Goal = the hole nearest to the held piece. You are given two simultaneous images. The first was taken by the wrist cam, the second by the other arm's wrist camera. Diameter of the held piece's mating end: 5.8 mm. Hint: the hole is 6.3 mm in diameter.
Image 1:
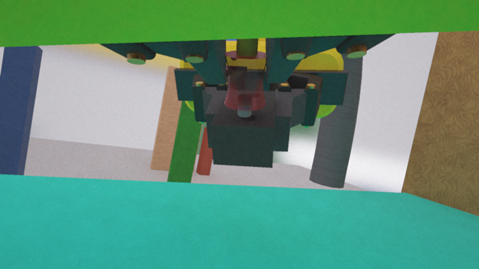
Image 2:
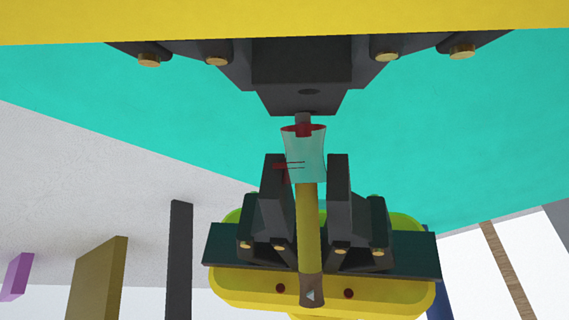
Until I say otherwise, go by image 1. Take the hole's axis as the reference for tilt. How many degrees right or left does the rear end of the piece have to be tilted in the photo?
2.7° left.
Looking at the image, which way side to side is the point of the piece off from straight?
Left
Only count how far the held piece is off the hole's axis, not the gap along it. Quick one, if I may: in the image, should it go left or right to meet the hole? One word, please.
right
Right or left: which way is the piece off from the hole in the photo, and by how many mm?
Left, 2 mm
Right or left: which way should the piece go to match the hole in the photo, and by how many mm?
Right, 2 mm
